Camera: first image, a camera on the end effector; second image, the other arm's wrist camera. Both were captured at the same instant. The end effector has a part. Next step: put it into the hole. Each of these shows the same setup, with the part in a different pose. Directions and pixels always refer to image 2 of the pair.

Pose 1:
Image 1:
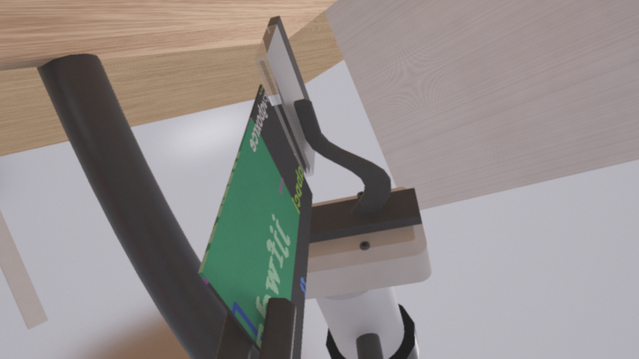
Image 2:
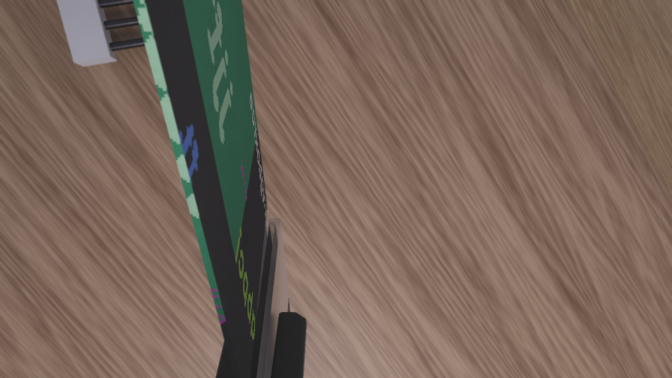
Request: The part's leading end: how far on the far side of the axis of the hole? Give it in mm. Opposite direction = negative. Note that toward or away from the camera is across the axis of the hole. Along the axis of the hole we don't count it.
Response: -4.2
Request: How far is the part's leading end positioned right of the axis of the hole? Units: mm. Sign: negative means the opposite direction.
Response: -0.6
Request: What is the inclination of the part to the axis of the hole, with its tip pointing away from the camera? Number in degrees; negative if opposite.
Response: 0
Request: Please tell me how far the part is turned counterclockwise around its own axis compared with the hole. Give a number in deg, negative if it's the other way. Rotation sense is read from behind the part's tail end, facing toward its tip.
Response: 2
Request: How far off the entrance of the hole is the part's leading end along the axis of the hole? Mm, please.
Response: 9.9 mm

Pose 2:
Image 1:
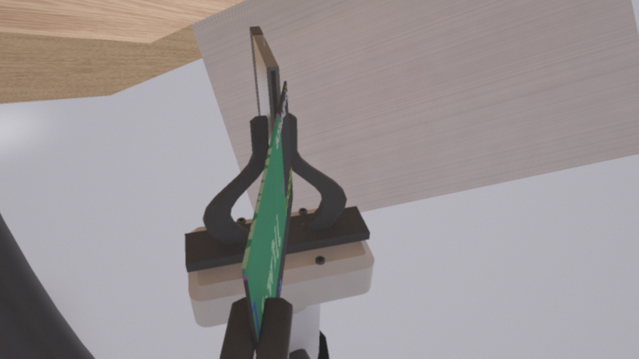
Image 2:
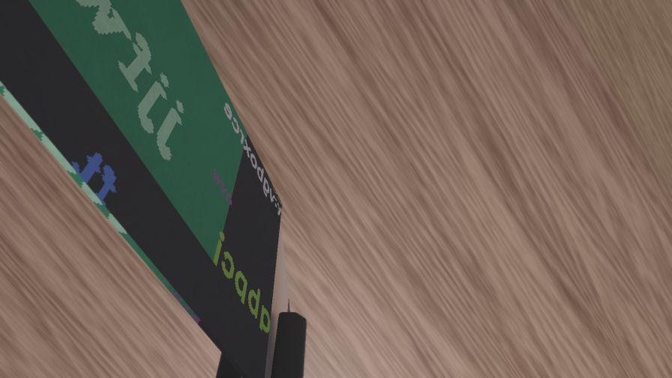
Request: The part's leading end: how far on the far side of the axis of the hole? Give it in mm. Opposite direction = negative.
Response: -1.3
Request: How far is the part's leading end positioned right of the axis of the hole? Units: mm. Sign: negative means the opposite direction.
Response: 3.0
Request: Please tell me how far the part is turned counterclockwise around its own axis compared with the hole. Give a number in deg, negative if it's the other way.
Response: 0
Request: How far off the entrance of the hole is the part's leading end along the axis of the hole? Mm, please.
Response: 7.1 mm

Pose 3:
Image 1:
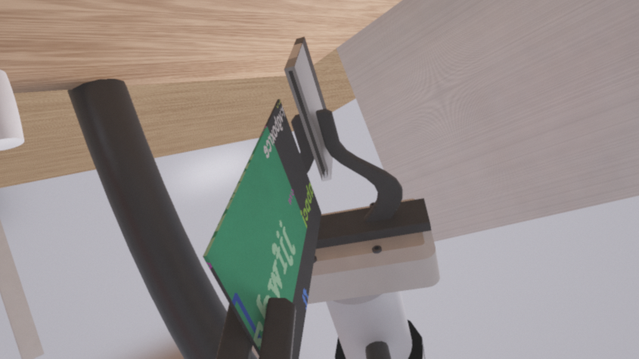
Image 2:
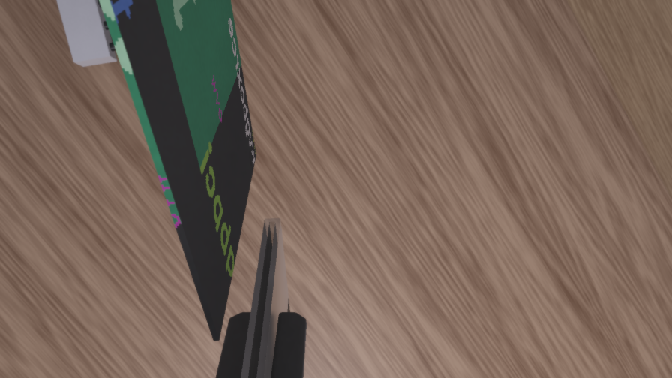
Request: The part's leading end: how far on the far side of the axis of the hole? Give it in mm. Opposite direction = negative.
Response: -1.1
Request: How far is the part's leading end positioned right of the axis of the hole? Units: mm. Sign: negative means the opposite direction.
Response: -2.1
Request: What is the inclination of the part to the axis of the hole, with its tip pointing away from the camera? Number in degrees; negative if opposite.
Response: -1
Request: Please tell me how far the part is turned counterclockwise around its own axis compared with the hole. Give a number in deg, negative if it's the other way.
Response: 1
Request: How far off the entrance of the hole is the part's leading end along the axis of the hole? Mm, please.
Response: 24.8 mm
